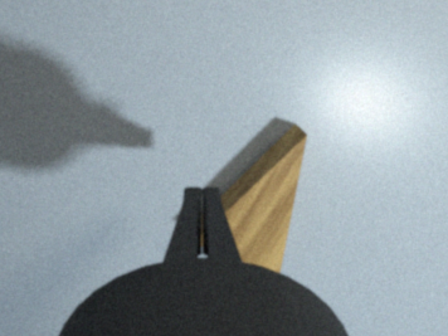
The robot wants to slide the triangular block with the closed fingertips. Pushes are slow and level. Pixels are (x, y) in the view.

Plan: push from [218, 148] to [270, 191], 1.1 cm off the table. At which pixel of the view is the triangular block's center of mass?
[255, 211]

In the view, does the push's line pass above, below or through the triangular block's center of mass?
Above it

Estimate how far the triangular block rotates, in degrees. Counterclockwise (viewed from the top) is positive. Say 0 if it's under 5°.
-31
